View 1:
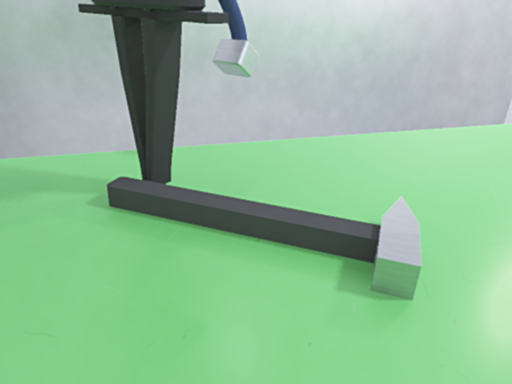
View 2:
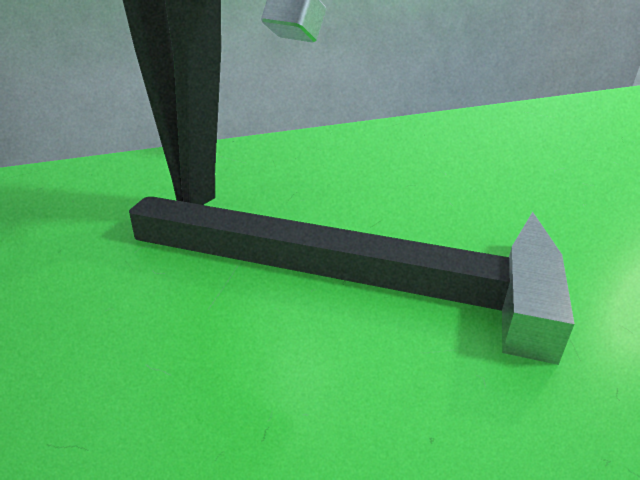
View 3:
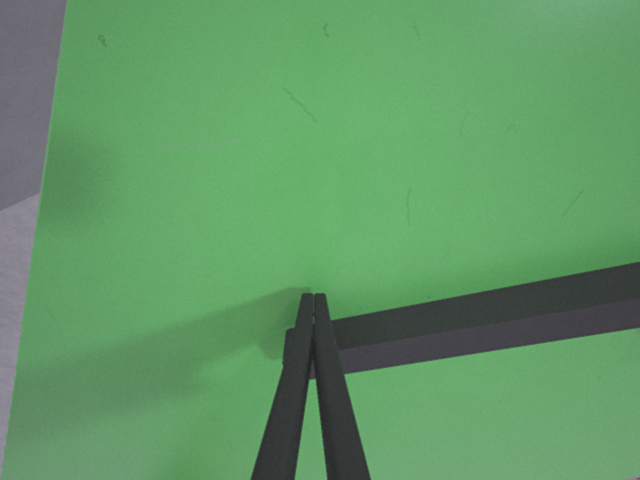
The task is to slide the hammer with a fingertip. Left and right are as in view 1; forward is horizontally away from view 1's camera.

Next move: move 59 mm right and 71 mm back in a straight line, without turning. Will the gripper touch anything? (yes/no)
yes
